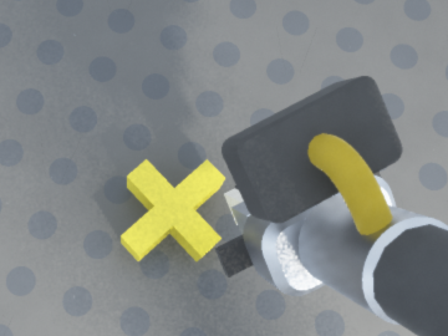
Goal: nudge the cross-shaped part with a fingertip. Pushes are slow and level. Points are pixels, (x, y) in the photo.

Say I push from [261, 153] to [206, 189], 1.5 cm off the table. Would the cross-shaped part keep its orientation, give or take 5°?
Yes

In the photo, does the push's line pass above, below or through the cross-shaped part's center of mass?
Through it

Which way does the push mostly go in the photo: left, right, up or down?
left
